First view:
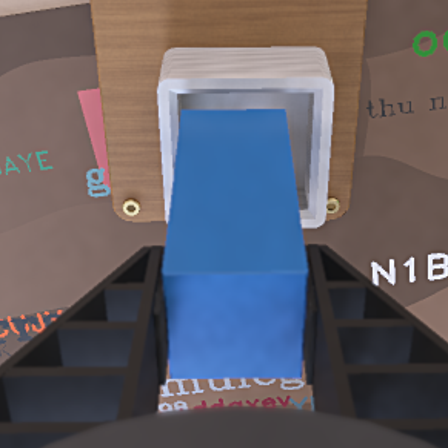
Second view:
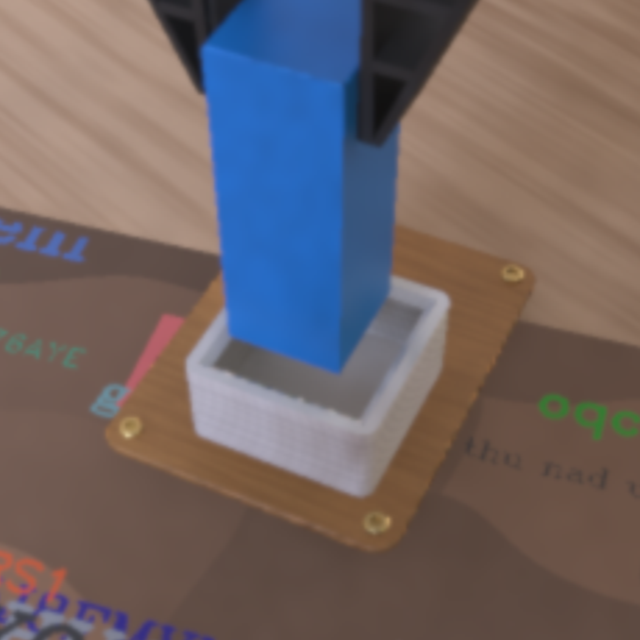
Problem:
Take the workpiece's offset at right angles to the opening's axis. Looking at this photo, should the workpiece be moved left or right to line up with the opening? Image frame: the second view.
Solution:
It should be moved right.
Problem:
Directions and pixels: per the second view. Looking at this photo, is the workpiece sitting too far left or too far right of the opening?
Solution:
It's sitting too far left.
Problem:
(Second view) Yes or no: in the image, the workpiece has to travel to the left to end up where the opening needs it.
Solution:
No
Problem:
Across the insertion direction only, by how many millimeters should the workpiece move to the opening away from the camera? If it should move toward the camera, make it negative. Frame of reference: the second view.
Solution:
-2.8 mm
